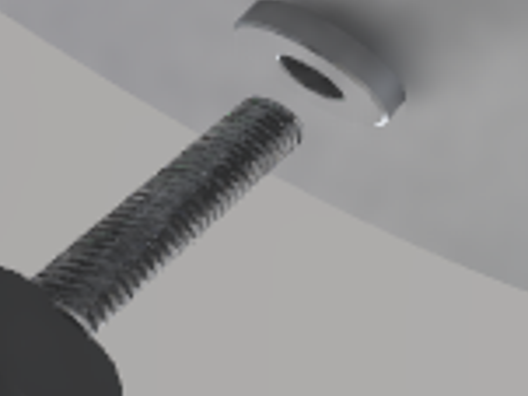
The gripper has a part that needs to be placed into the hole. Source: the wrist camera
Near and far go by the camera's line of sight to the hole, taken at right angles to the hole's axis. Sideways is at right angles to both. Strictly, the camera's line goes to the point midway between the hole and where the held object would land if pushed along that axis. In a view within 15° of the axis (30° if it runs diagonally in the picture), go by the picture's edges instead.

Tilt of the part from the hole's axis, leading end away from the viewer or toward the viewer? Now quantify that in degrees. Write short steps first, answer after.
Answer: If it were straight, the part would be seen about 73° from end-on
It's seen about 52° from end-on
Its tail end leans 73 - 52 = 21° toward the viewer, so its leading end points away from the viewer
Answer: away, 21°

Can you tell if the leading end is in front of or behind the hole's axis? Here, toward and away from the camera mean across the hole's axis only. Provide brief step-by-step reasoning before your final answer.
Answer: Leading end at (274, 120), hole at (310, 78)
Gap along the axis ≈ 5.3 mm
Pushed straight in, it lands at (308, 83)
Its miss has a component of 5.2 px away from the viewer
Scale that way ≈ 3.17 px/mm
Offset = 5.2 / 3.17 = 1.6 mm
Answer: behind
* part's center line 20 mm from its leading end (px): (136, 241)
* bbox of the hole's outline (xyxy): [278, 56, 342, 99]
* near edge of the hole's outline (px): (317, 71)
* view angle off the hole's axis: 71°
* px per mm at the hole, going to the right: 12.1
